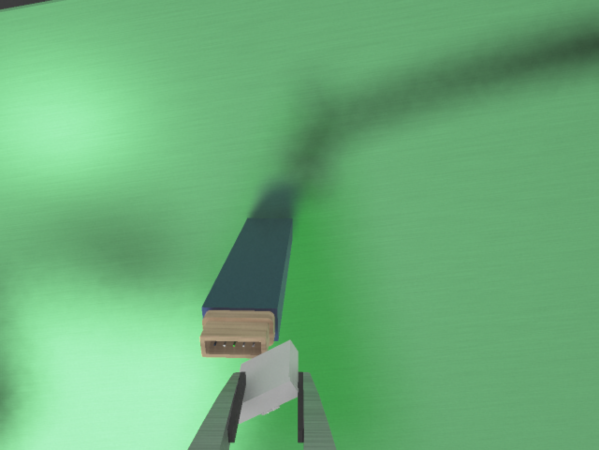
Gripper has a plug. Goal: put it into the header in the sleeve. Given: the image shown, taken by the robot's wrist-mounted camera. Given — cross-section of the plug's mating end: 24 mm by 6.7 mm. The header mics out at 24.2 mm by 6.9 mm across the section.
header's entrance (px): [233, 348]
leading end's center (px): [269, 357]
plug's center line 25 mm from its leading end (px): [264, 401]
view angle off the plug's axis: 36 degrees
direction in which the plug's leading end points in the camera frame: [0.00, -0.28, 0.96]
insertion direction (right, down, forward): [0.04, -0.34, 0.94]
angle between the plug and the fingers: 0 degrees
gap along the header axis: 3 mm
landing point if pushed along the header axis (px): [270, 352]
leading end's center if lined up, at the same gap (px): [231, 352]
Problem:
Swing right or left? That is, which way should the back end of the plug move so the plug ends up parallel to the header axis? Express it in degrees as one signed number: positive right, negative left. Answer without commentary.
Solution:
-1
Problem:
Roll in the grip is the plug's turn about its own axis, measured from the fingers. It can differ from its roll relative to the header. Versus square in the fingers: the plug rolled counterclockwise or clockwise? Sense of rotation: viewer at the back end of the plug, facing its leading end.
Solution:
counterclockwise
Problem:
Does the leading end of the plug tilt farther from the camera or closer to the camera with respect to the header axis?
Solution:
farther
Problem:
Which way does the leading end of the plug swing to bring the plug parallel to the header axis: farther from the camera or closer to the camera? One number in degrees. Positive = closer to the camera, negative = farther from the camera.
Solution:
+4
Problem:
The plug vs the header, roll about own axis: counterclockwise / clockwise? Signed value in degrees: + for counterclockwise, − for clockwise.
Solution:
+29
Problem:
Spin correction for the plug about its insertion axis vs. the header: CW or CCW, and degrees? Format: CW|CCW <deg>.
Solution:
CW 29
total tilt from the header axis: 4 degrees
